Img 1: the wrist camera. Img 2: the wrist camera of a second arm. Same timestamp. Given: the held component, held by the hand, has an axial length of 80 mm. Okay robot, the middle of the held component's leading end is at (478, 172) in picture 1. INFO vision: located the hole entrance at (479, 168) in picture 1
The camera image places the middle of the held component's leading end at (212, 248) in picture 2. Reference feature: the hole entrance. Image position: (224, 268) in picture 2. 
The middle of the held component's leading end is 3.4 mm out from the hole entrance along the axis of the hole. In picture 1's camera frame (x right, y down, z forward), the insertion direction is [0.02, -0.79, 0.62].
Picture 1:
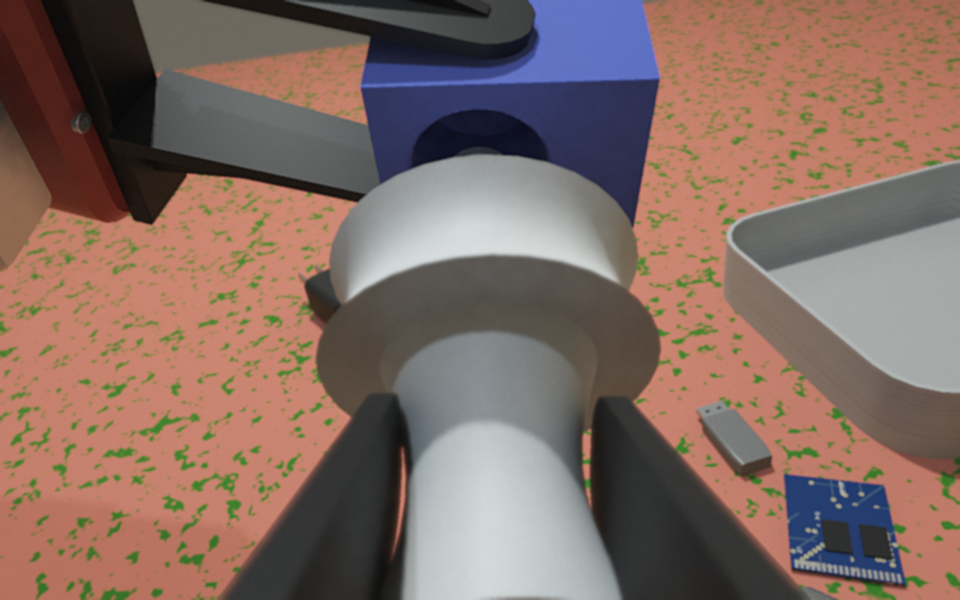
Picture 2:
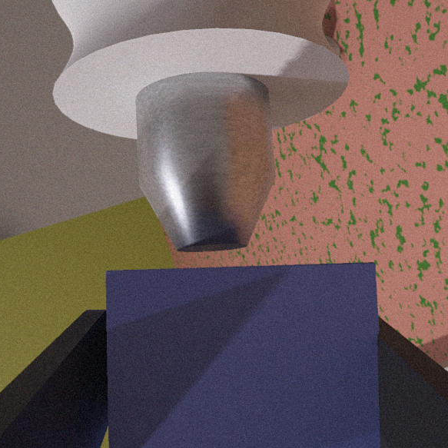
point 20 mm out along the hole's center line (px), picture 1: (477, 247)
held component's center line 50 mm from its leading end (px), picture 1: (491, 410)
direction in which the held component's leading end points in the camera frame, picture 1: [-0.03, -0.77, 0.64]
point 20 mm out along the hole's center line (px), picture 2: (220, 148)
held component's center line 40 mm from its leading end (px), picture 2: (196, 18)
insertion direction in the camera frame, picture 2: [0.03, 1.00, -0.08]
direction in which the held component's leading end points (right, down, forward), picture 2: [0.07, 0.99, -0.13]
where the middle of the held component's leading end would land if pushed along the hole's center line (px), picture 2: (212, 268)
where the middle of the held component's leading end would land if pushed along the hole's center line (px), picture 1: (479, 160)
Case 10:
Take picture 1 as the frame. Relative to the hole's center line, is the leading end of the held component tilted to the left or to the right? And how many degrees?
left, 2.8°
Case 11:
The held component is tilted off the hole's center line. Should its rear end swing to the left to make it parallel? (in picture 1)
yes
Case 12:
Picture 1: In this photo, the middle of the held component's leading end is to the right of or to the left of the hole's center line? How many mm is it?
left, 0.1 mm
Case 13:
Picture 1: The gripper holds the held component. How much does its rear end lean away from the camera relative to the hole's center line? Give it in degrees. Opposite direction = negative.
-1.6
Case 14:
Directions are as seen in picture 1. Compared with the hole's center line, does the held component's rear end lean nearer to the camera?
yes
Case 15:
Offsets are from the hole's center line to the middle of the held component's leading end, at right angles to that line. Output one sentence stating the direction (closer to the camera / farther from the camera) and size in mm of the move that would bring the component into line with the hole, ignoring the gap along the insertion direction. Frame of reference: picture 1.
Move it 2.0 mm farther from the camera.
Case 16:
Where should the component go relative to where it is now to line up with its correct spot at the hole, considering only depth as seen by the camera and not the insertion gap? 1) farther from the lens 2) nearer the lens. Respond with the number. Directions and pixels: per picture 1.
1
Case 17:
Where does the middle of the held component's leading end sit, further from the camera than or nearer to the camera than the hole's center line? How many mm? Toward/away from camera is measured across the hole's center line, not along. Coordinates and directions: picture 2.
nearer, 0.3 mm
